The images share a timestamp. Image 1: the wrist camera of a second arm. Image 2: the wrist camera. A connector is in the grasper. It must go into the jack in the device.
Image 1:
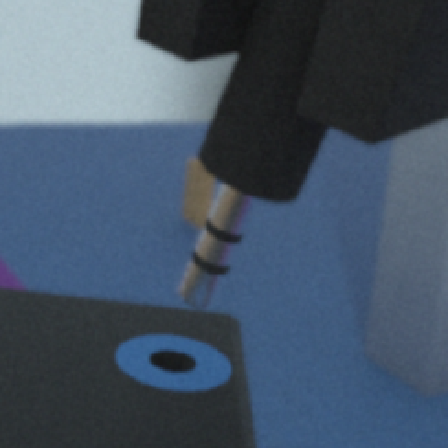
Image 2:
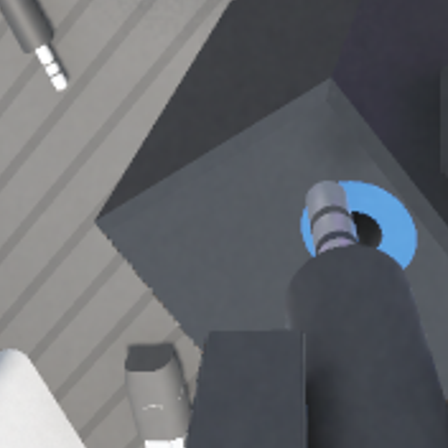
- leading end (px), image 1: (194, 300)
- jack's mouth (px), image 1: (172, 361)
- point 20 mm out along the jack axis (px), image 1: (186, 142)
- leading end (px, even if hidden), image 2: (325, 196)
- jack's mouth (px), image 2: (358, 232)
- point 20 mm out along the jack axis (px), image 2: (311, 402)
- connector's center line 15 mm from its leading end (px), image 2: (350, 310)
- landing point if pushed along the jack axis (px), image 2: (333, 173)
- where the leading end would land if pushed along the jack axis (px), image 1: (191, 335)

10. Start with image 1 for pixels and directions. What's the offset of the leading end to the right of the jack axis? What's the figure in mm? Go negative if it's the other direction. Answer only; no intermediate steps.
2

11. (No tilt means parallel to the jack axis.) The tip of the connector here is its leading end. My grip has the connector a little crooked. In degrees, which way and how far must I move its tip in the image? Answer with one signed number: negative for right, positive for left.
-16°

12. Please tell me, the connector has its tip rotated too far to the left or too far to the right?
Too far to the left.

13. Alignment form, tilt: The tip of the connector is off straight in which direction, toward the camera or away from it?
The tip is off straight by 9° away from the camera.

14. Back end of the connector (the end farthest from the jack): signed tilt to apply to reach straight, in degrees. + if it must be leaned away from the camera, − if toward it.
9°

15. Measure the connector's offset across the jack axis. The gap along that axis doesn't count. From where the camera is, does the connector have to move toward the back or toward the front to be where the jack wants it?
front

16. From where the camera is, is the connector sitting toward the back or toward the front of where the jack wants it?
back

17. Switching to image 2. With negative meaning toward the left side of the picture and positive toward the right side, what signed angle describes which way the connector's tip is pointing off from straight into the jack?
-17°

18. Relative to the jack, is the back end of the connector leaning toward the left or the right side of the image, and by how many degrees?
Toward the right side, 17 degrees
